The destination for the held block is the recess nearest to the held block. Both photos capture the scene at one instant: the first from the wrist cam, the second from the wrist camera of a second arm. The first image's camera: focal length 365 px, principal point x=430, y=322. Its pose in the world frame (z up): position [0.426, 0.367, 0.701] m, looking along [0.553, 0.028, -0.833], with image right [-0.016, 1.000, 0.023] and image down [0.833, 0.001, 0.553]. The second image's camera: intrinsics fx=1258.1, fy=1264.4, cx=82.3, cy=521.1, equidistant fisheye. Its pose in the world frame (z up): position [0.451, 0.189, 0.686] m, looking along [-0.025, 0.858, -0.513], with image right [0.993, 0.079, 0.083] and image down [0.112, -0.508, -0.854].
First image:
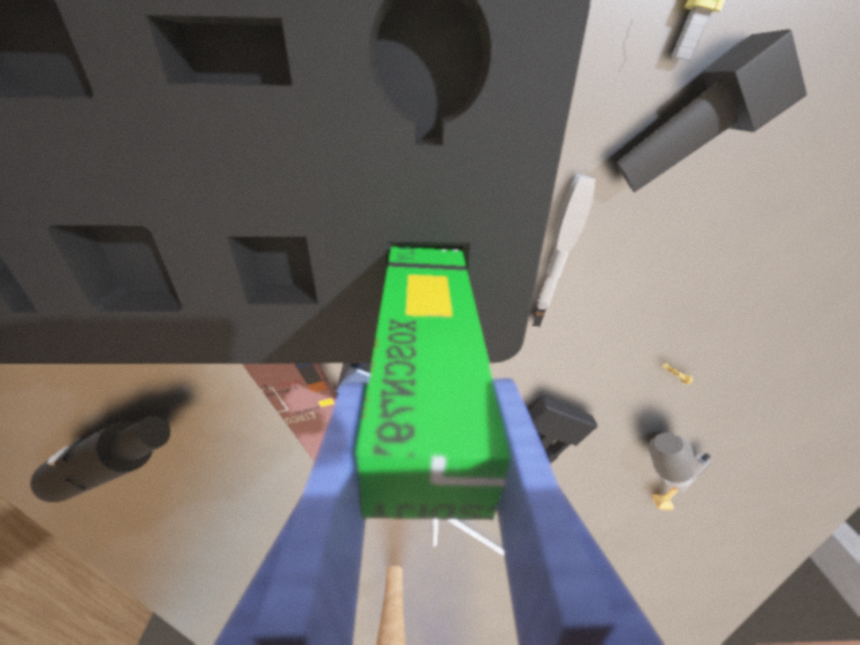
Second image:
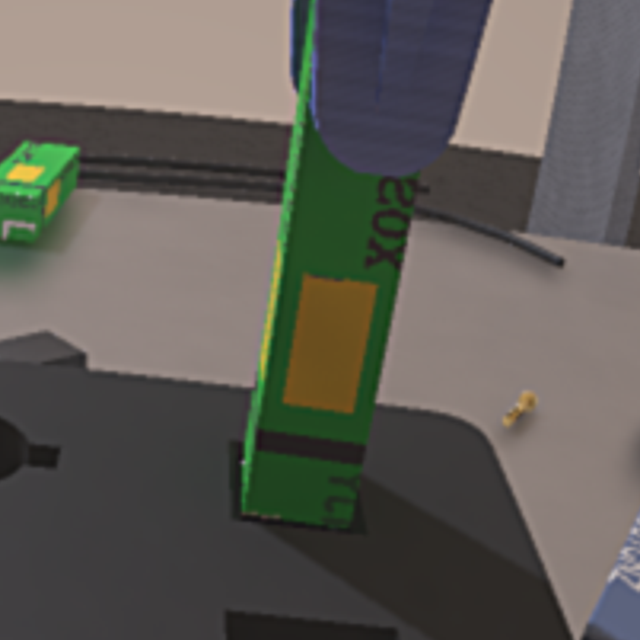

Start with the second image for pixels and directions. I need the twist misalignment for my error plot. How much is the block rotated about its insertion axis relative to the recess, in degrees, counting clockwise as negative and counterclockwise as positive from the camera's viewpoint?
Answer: -3°
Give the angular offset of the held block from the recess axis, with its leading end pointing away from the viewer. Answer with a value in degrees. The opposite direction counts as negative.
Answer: 0
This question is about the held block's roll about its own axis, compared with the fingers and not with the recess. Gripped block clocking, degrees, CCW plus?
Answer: -5°
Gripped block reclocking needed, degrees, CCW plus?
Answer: +5°
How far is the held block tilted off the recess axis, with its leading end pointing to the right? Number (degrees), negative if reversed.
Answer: 0
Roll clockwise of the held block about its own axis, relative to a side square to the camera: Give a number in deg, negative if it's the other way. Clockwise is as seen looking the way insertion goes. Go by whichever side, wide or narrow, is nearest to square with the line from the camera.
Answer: -6
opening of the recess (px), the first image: x=427, y=272
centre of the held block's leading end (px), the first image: x=425, y=272
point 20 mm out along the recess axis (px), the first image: x=428, y=303
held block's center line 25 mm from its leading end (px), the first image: x=426, y=312
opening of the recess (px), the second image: x=294, y=485
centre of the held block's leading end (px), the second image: x=294, y=486
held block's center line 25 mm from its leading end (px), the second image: x=320, y=344
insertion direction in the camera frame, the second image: [-0.08, 0.85, 0.51]
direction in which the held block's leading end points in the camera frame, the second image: [-0.08, 0.85, 0.51]
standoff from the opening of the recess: 0 mm
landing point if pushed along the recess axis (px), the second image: x=294, y=487
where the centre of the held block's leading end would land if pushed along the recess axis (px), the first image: x=425, y=272
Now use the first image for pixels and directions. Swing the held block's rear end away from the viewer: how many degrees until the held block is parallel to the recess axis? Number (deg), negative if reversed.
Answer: 0
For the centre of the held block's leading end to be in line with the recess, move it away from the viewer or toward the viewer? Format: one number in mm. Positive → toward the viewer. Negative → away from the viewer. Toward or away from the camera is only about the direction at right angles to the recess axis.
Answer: 0
